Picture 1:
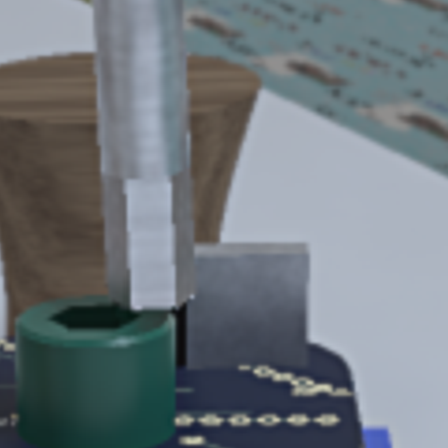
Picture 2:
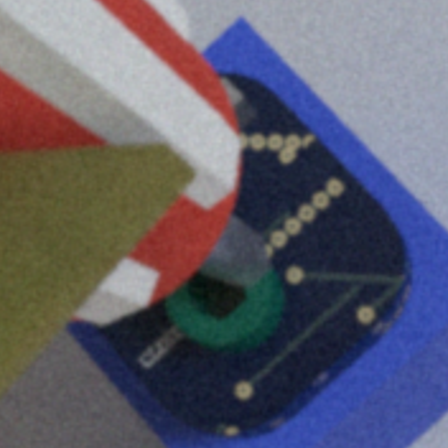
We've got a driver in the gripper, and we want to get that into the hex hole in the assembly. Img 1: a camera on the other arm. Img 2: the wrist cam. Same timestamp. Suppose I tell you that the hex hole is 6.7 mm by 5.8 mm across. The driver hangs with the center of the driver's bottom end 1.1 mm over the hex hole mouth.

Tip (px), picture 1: (152, 301)
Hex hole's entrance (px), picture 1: (94, 317)
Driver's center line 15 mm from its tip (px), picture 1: (142, 97)
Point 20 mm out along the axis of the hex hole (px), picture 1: (89, 44)
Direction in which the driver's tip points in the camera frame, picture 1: [0.11, 0.94, 0.33]
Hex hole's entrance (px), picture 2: (216, 289)
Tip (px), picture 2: (243, 260)
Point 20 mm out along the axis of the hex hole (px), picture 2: (177, 260)
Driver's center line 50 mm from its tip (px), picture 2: (127, 188)
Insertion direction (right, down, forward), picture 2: [0.26, 0.23, 0.94]
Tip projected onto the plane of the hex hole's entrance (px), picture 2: (245, 261)
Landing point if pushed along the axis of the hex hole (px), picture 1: (152, 315)

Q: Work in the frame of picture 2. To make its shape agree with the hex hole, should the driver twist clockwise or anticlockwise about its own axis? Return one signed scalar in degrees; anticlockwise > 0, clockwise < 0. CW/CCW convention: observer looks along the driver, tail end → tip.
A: -3.0

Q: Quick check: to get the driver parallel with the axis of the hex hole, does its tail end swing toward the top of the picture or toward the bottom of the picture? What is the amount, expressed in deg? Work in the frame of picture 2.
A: Up, 1.9°

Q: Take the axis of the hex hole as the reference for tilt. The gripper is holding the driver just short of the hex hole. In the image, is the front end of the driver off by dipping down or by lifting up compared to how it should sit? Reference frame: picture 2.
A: up

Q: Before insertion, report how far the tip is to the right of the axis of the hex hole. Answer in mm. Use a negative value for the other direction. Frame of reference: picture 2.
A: 3

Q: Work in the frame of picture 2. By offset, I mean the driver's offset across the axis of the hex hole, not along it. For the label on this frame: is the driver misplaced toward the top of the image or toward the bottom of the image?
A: Top

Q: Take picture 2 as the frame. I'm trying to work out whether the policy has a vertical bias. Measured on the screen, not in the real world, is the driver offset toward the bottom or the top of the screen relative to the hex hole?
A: Top

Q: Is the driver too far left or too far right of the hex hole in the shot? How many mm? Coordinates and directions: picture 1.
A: Right, 4 mm
